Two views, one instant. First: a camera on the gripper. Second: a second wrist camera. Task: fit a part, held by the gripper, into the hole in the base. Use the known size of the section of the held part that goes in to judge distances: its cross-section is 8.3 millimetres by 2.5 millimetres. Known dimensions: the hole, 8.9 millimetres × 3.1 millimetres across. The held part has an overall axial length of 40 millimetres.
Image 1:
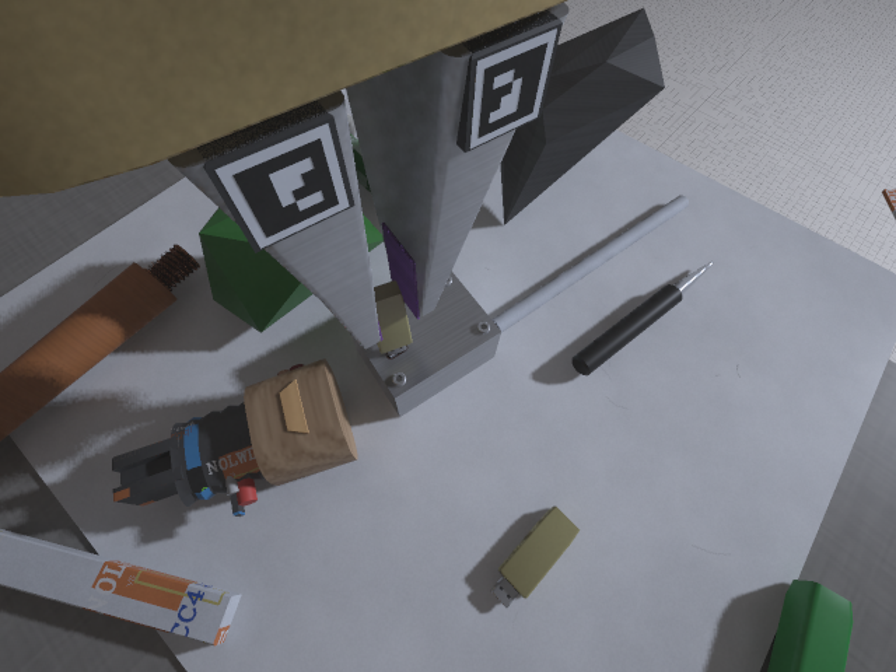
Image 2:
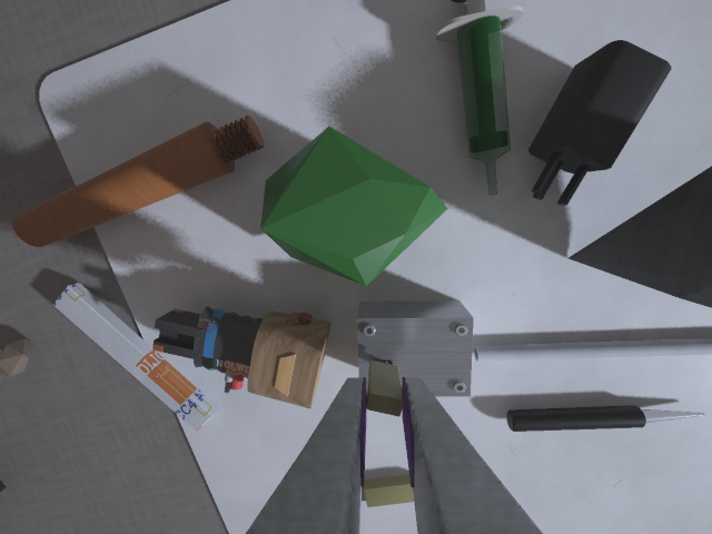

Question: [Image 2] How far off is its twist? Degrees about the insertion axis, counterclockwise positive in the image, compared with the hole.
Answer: -12.4
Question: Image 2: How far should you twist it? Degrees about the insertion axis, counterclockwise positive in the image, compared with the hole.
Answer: +12.4
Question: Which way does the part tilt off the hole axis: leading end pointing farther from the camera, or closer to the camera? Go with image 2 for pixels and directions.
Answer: farther
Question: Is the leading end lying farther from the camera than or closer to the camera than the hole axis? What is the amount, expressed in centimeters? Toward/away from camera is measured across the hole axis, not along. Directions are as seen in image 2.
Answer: 0.00 cm
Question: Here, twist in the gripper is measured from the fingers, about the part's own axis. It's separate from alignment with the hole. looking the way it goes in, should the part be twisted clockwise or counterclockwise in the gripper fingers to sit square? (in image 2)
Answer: counterclockwise
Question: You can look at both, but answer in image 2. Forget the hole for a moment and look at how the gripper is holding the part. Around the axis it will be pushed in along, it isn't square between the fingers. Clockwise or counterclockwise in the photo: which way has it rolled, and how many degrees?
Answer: clockwise, 12.4 degrees
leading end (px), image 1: [397, 350]
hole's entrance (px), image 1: [397, 351]
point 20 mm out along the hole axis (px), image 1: [392, 329]
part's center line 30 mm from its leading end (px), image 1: [385, 309]
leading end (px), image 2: [382, 363]
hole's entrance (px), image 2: [382, 363]
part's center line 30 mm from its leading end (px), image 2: [384, 392]
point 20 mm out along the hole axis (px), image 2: [383, 386]
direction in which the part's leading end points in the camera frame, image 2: [0.06, -0.09, 0.99]
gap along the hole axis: 0.03 cm
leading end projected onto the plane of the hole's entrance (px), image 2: [382, 363]
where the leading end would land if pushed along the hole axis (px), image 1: [397, 351]
